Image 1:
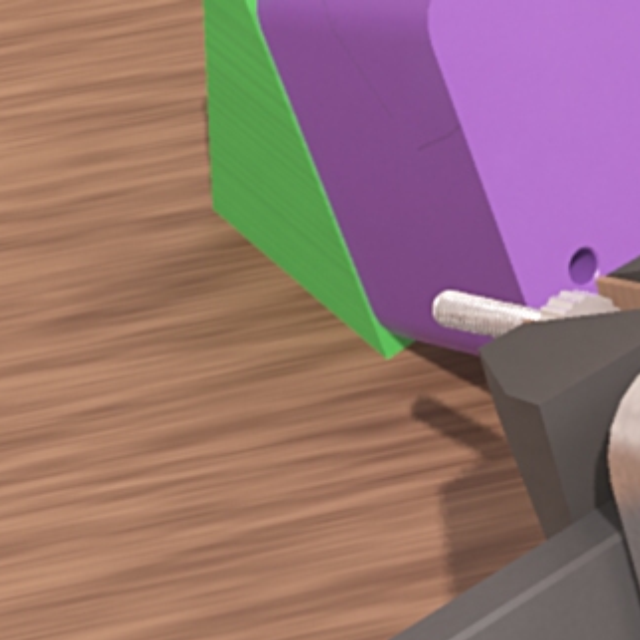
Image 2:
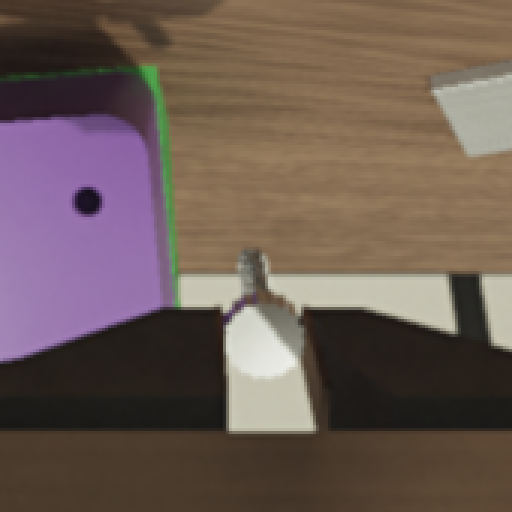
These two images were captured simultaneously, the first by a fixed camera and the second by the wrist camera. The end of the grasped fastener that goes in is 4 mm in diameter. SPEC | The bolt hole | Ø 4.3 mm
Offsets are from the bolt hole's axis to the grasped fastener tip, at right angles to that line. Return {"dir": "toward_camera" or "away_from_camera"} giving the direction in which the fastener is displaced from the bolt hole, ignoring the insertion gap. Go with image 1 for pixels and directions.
{"dir": "toward_camera"}
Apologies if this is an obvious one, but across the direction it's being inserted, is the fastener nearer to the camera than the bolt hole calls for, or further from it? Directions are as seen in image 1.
nearer
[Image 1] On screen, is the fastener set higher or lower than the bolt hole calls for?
lower
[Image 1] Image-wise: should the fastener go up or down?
Up
